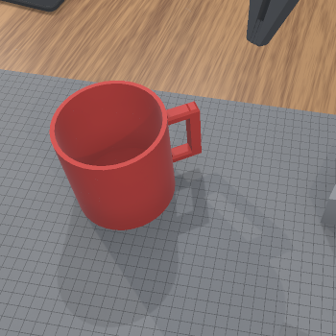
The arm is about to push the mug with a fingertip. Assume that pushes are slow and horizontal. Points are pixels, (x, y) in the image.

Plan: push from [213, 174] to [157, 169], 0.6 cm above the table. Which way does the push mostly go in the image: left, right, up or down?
left

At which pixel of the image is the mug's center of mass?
[127, 159]

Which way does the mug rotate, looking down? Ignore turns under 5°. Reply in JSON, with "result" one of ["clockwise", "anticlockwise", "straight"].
{"result": "anticlockwise"}
